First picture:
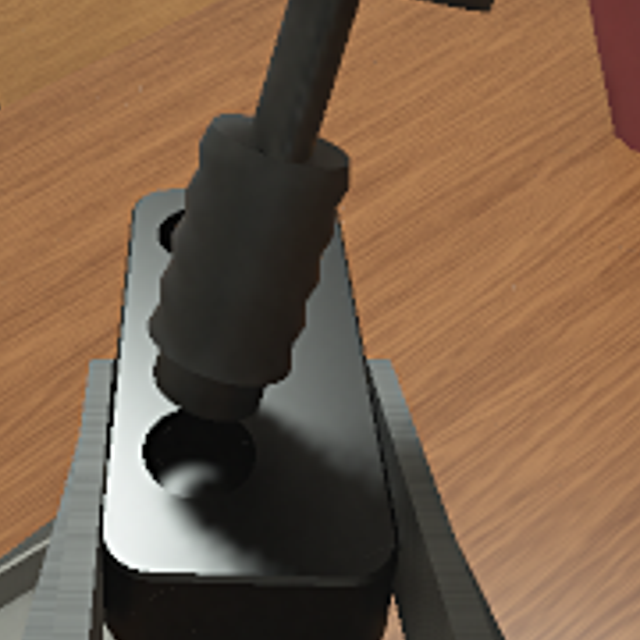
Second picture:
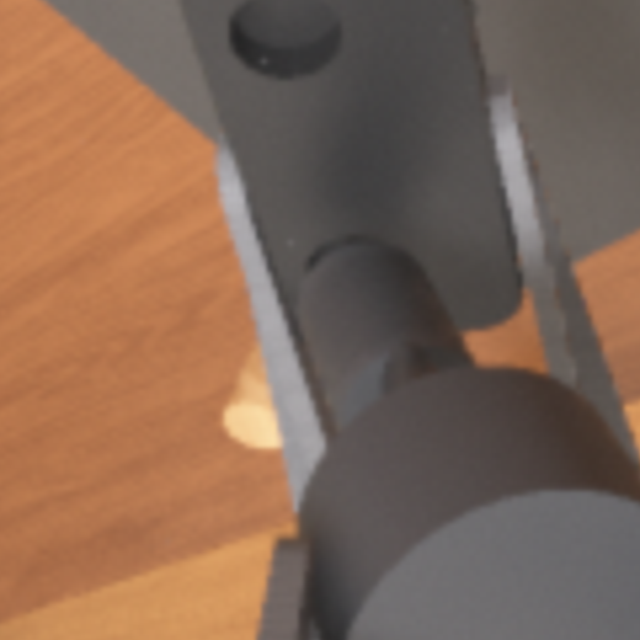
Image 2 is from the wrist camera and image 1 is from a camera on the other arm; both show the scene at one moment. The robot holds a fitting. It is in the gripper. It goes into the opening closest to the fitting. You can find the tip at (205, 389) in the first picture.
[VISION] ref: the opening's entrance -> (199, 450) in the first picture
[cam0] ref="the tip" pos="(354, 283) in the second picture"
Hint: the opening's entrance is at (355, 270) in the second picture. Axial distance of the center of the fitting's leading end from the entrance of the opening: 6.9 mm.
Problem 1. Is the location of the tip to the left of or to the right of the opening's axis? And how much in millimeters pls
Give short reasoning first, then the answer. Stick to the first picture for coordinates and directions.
Tip at (205, 389), opening at (199, 450)
Gap along the axis ≈ 6.9 mm
Pushed straight in, it lands at (204, 425)
Its miss has a component of 5.2 px to the right
Scale that way ≈ 7.29 px/mm
Offset = 5.2 / 7.29 = 0.7 mm
=> 0.7 mm right

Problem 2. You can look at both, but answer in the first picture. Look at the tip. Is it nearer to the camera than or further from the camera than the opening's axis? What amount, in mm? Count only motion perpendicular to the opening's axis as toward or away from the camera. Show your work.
The first picture: tip at (205, 389), opening at (199, 450)
The second picture: tip at (354, 283), opening at (355, 270)
Let g be the gap along the axis, d the offset away from the first picture's camera, and s the offset to the right in the first picture
s ≈ 0.7 mm
In the first picture it looks 7.8 mm out along the axis: 0.65 g + 0.76 d = 7.8
In the second picture it looks 1.8 mm out along the axis: 0.72 g - 0.69 d - 0.13 s = 1.8
Solving: g = 6.8 mm, d = 4.4 mm
=> 4.4 mm further

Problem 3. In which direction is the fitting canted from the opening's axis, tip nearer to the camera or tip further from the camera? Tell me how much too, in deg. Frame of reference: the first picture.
17° nearer

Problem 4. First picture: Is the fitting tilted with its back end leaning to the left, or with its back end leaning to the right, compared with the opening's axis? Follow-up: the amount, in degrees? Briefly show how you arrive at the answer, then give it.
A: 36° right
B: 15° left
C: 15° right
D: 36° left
Tip at (205, 389)
50 mm back along its center line: (311, 40)
If it were straight, that would be at (211, 67)
The difference has a component of 106.1 px to the right
At about 8.43 px/mm, that's 106.1 / 8.43 = 12.6 mm
Its back end leans asin(12.6 / 50) = 15° that way, so its tip points to the left
=> C
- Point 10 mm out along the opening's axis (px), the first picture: (199, 397)
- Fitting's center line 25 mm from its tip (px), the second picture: (393, 365)
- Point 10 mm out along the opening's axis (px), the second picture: (356, 319)
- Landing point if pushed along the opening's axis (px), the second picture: (354, 250)
